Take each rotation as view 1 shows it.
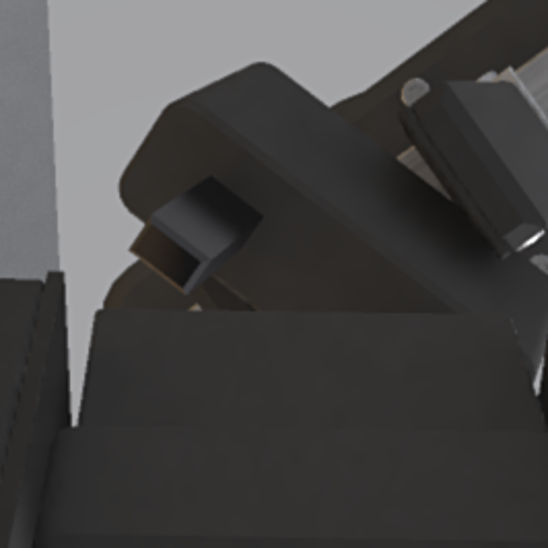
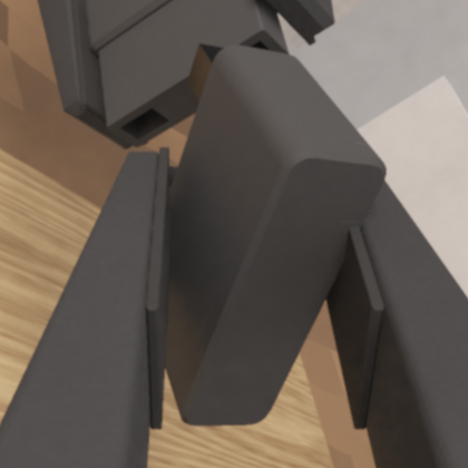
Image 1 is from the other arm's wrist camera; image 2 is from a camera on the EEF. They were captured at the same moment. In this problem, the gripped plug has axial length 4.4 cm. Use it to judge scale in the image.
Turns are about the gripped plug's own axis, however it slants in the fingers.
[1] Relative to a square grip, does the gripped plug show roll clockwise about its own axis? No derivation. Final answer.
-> no
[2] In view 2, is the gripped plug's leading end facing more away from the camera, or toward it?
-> away
